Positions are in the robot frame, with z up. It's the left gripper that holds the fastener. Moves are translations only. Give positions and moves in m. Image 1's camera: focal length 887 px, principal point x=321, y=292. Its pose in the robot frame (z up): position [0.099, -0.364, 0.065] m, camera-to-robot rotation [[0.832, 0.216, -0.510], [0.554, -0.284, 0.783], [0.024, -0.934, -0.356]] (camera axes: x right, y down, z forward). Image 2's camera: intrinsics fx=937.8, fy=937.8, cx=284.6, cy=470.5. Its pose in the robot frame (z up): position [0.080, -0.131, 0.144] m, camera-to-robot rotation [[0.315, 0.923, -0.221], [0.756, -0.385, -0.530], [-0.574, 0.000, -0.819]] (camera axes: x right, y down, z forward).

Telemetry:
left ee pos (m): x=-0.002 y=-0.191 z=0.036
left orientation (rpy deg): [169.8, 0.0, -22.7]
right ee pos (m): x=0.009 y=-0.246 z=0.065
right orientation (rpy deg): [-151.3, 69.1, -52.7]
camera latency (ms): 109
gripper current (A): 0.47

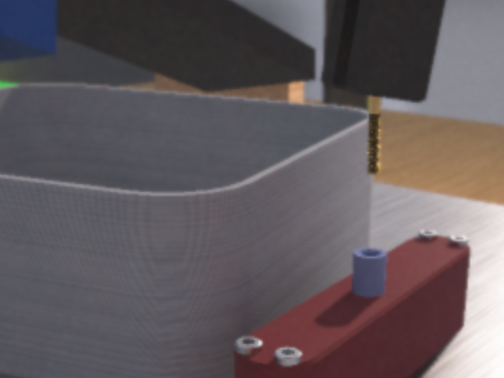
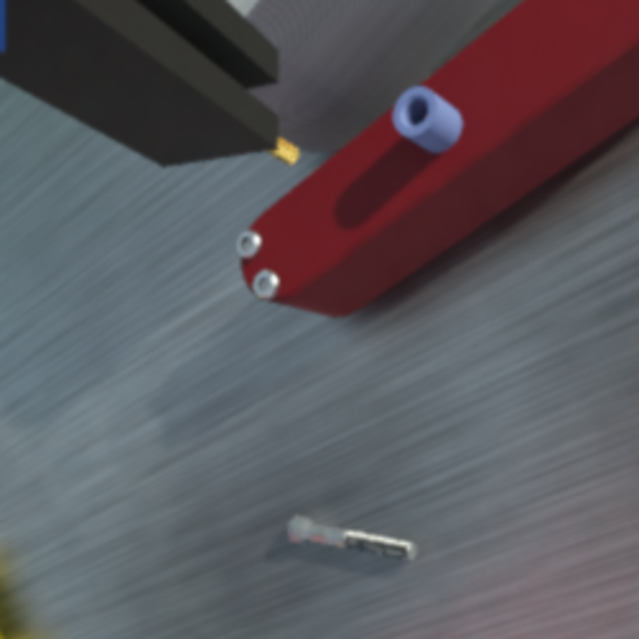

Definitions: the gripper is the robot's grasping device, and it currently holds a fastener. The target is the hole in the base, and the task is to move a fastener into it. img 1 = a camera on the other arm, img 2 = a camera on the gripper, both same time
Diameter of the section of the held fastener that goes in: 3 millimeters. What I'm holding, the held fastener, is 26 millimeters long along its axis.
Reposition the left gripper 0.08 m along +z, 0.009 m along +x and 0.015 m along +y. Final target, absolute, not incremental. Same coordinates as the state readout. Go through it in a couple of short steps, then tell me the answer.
Now at x=-0.002 y=-0.191 z=0.036
Move by x=0.009 y=0.015 z=0.080
x: -0.002 + 0.009 = 0.007
y: -0.191 + 0.015 = -0.176
z: 0.036 + 0.080 = 0.116
So: x=0.007 y=-0.176 z=0.116

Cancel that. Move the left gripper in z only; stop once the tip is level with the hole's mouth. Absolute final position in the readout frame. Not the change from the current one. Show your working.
Now at x=-0.002 y=-0.191 z=0.036
Move by x=0.000 y=0.000 z=-0.024
x: -0.002 + 0.000 = -0.002
y: -0.191 + 0.000 = -0.191
z: 0.036 - 0.024 = 0.012
So: x=-0.002 y=-0.191 z=0.012

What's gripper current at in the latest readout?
0.47 A
